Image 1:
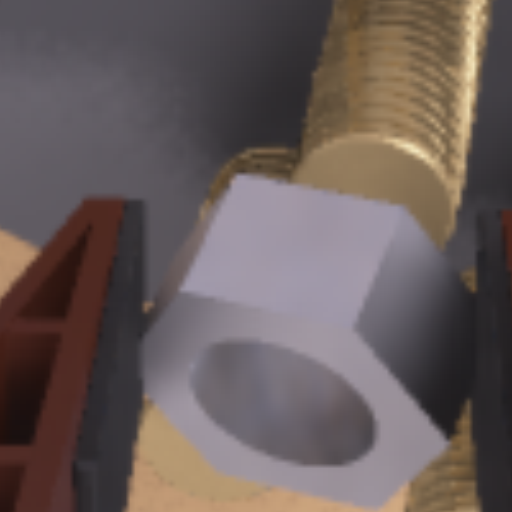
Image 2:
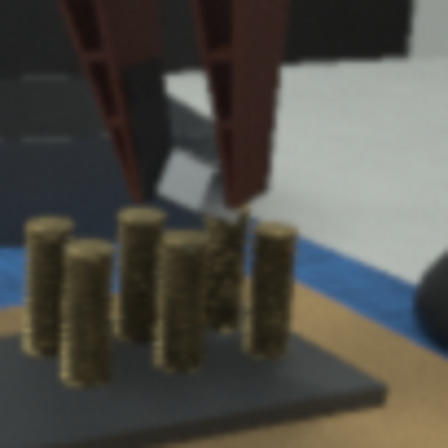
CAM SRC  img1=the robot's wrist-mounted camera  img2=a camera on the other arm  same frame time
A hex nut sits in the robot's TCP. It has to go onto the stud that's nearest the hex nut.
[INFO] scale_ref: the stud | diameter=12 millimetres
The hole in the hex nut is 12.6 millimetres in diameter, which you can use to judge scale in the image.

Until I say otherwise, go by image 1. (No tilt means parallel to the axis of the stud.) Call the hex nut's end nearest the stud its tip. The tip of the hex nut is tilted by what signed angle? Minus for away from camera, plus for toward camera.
+17°
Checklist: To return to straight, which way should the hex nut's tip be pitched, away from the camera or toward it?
The tip should be pitched 17° away from the camera.
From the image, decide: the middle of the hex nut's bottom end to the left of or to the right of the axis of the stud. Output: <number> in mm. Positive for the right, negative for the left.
-1.3
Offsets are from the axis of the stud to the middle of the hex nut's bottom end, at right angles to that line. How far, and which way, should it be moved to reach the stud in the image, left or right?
1.3 mm right
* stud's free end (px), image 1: (371, 207)
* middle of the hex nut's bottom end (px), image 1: (334, 283)
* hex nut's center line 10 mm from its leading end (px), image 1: (282, 402)
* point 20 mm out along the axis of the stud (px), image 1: (332, 391)
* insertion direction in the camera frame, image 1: [0.14, -0.56, 0.82]
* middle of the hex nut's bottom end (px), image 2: (196, 205)
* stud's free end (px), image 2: (186, 236)
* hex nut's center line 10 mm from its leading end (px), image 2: (212, 165)
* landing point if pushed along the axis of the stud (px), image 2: (194, 236)
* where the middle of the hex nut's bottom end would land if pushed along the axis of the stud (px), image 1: (349, 219)
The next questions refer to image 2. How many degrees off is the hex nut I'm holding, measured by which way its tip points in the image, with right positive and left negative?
-18°
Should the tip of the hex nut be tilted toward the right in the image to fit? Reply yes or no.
yes
